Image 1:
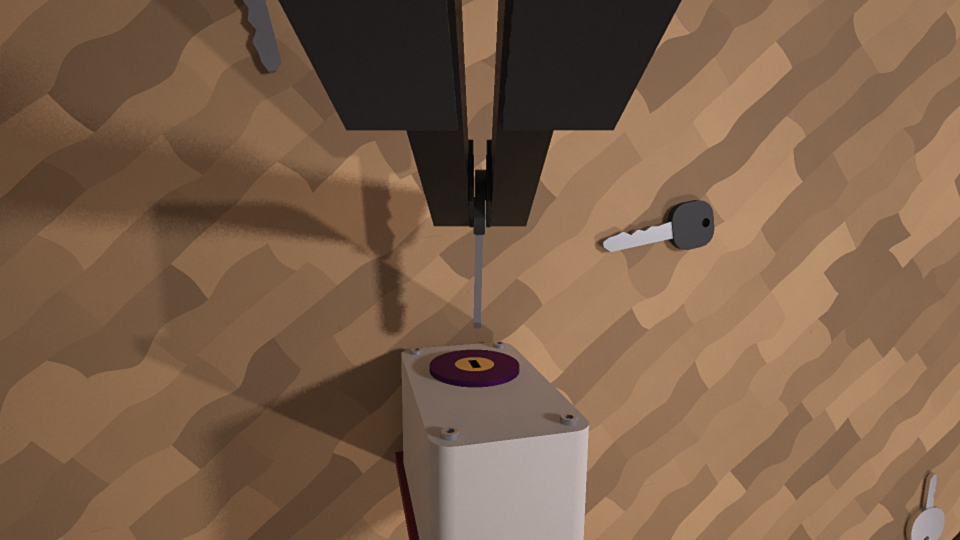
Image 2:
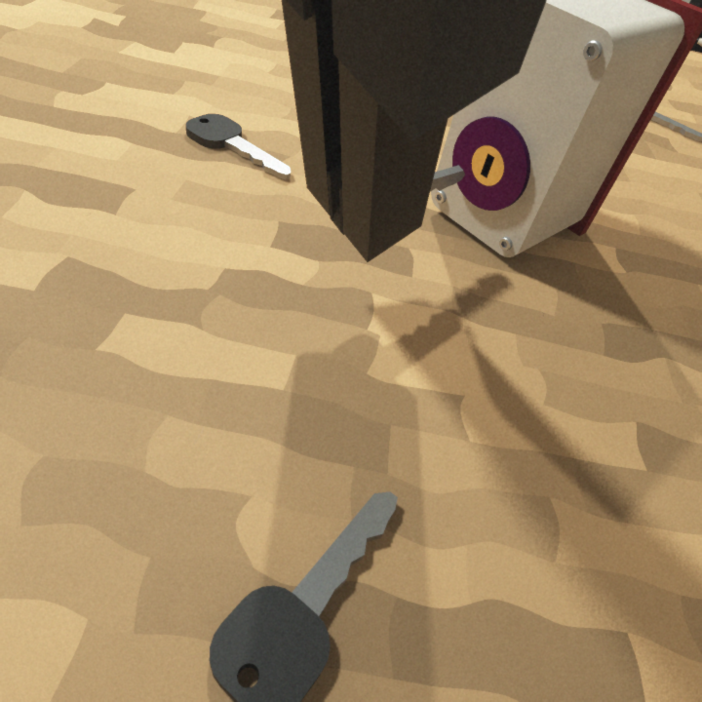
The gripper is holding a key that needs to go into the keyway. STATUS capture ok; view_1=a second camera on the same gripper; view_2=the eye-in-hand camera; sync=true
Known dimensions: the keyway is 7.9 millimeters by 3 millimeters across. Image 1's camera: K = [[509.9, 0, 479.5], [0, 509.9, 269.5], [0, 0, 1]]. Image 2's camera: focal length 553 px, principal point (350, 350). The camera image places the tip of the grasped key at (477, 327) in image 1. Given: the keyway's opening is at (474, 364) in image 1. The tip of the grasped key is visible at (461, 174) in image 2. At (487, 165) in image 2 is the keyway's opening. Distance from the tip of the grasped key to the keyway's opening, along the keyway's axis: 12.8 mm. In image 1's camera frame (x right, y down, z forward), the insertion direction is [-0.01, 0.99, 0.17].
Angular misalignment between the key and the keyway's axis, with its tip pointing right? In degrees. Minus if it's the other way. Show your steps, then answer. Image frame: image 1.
Tip at (477, 327)
50 mm back along its center line: (480, 178)
If it were straight, that would be at (477, 177)
The difference has a component of 2.4 px right
At about 3.13 px/mm, that's 2.4 / 3.13 = 0.8 mm
Its tail end leans asin(0.8 / 50) = 1° that way, so its tip points left
So: -1
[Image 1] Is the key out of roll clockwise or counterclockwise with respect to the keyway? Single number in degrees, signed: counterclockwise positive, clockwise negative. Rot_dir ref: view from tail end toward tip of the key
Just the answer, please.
-15
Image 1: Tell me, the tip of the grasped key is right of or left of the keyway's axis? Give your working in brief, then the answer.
Tip at (477, 327), keyway at (474, 364)
Gap along the axis ≈ 12.8 mm
Pushed straight in, it lands at (476, 363)
Its miss has a component of 2.3 px right
Scale that way ≈ 2.91 px/mm
Offset = 2.3 / 2.91 = 0.8 mm
So: right
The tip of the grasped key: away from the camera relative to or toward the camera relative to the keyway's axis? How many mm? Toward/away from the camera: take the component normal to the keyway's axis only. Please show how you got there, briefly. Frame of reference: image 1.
Image 1: tip at (477, 327), keyway at (474, 364)
Image 2: tip at (461, 174), keyway at (487, 165)
Let g be the gap along the axis, d the offset away from image 1's camera, and s the offset to the right in image 1
s ≈ 0.8 mm
In image 1 it looks 12.2 mm out along the axis: 0.94 g + 0.35 d = 12.2
In image 2 it looks -0.4 mm across the axis (down is positive): 0.51 d - 0.86 s = -0.4
Solving: g = 12.8 mm, d = 0.6 mm
So: 0.6 mm away
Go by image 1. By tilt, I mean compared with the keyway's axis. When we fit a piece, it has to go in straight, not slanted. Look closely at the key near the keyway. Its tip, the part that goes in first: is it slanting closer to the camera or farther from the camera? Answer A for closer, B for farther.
B
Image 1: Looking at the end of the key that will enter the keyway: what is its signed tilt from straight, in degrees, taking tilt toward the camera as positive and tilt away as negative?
-3°
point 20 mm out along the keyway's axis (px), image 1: (474, 307)
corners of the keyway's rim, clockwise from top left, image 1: (467, 360), (476, 359), (481, 367), (473, 368)
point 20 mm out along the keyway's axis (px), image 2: (448, 180)
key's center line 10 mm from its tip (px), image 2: (441, 180)
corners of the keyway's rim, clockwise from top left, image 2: (488, 153), (494, 157), (486, 178), (480, 174)
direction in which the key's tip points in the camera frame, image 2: [0.74, -0.37, 0.56]
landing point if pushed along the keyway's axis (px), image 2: (485, 165)
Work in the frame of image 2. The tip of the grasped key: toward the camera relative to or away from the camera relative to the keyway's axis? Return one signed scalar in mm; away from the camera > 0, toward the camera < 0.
+0.8
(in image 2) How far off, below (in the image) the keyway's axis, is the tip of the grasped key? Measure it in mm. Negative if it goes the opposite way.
-0.4
